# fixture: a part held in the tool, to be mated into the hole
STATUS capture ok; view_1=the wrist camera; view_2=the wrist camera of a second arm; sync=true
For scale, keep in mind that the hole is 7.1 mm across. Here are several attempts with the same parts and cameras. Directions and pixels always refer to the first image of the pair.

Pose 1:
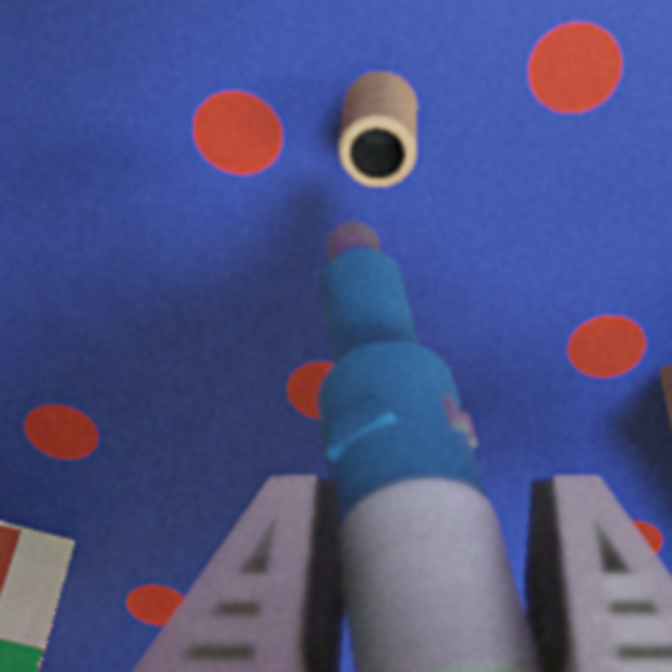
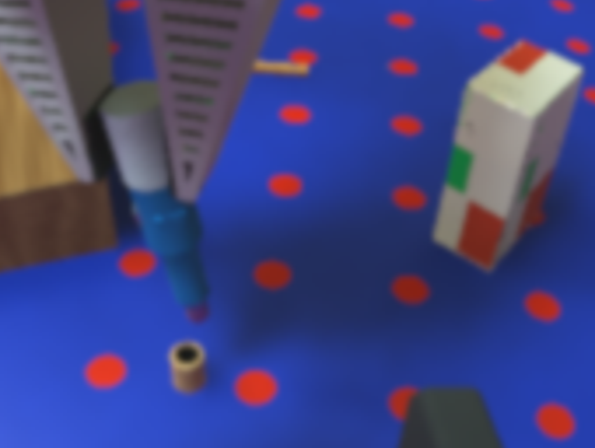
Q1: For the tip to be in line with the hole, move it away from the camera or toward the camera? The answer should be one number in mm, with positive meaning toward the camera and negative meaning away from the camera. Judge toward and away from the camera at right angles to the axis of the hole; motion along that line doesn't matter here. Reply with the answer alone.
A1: 4.3

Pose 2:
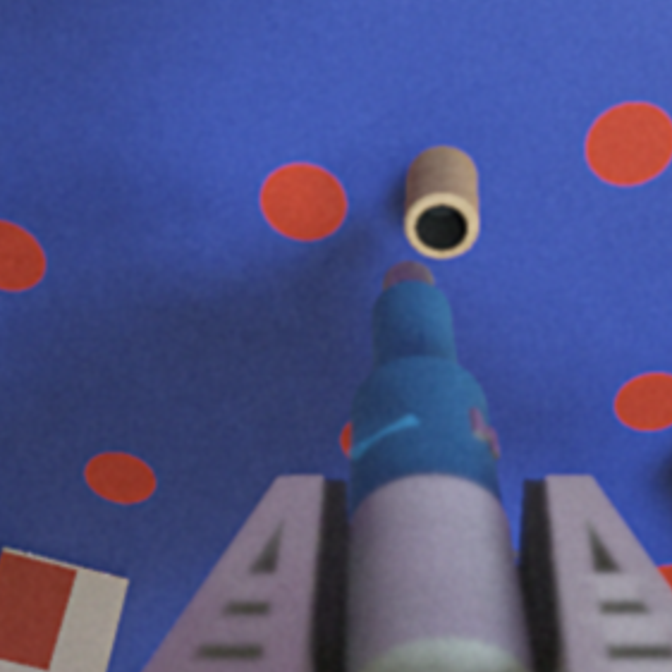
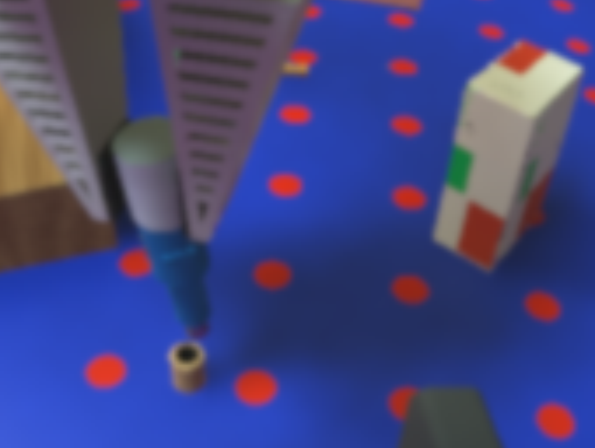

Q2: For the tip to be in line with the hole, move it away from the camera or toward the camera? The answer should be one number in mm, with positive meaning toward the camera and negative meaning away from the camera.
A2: 0.2

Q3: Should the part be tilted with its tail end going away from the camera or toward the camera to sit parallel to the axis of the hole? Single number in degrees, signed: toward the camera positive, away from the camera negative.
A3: -6

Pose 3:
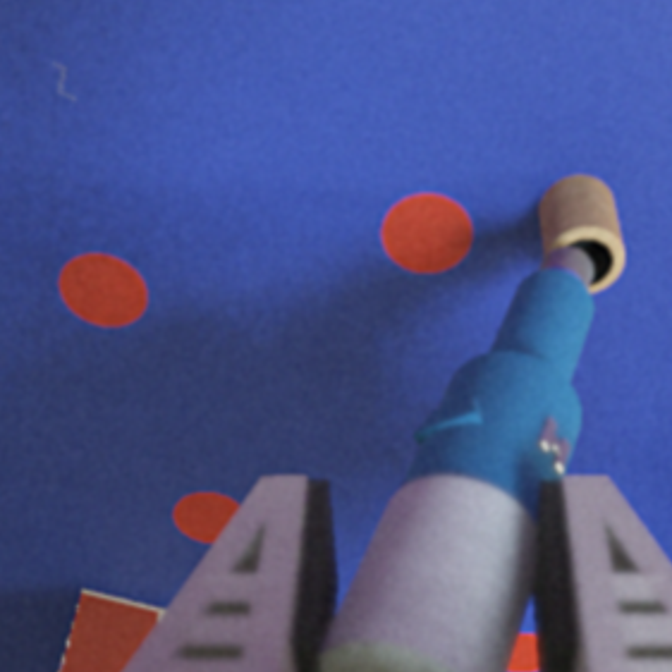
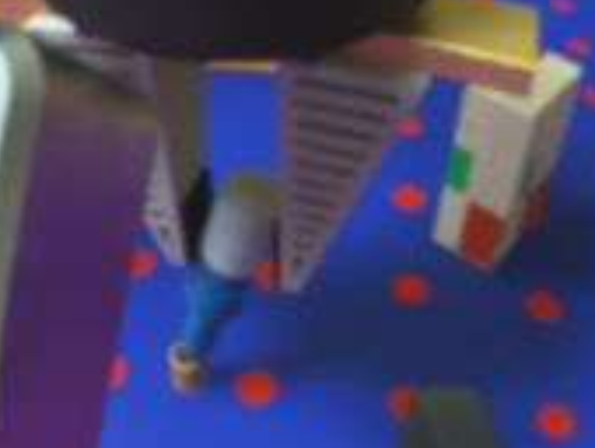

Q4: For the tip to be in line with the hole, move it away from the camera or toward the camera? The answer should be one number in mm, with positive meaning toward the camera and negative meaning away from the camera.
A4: -1.4

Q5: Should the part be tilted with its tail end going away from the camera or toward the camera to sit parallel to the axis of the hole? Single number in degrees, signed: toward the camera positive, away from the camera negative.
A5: -6

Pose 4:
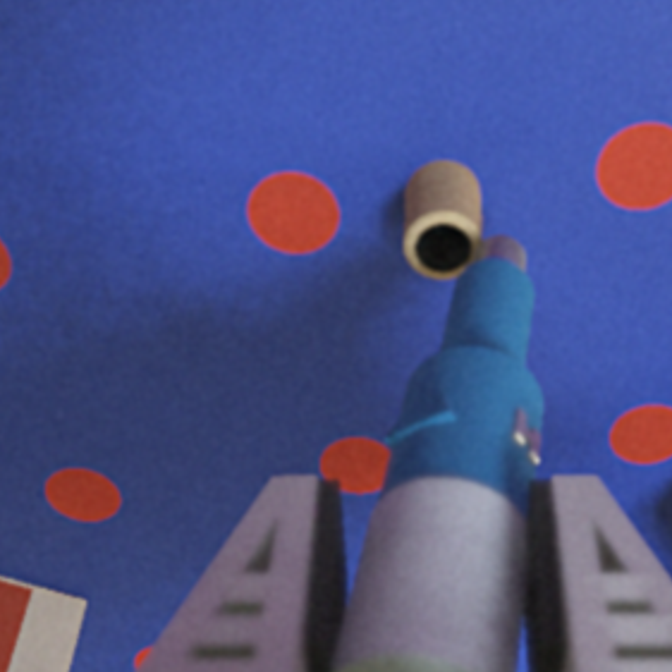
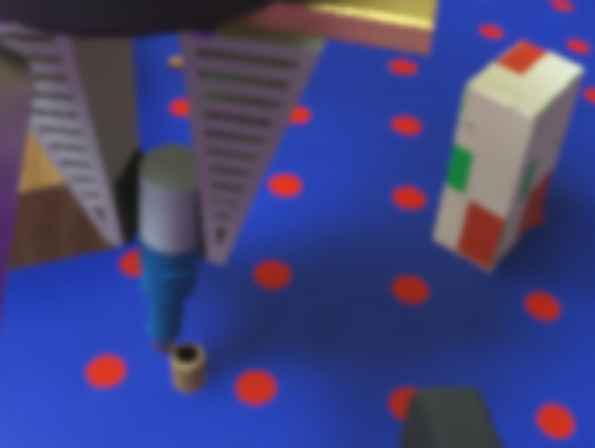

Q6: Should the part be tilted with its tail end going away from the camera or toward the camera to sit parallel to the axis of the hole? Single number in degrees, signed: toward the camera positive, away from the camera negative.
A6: -2

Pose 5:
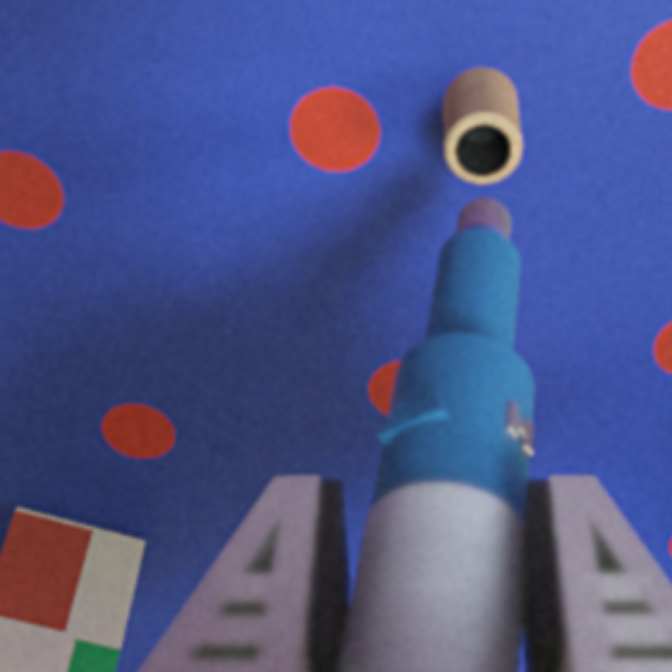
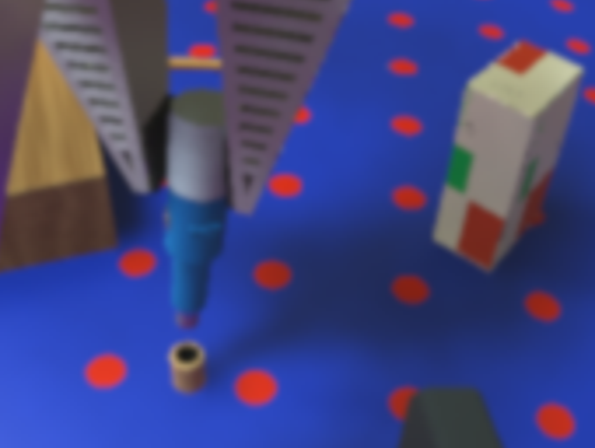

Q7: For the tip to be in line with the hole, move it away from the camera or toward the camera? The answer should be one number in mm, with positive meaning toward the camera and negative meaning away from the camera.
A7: 1.9

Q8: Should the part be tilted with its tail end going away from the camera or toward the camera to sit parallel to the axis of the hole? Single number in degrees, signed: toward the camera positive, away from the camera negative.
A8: 4
